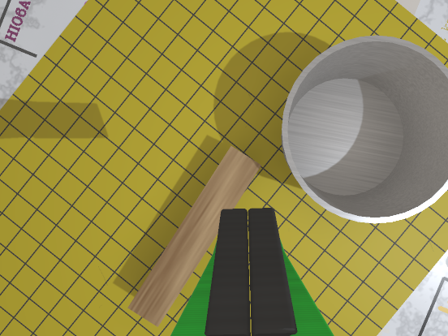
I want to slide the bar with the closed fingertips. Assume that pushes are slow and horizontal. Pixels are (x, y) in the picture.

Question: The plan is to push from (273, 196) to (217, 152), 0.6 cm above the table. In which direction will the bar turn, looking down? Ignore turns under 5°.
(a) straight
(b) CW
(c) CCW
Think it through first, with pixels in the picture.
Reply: In the picture, it goes mostly left.
The center of mass is at (197, 232).
The push's line passes above the center of mass.
Pushing left, above the center of mass, turns it counterclockwise.
Answer: c
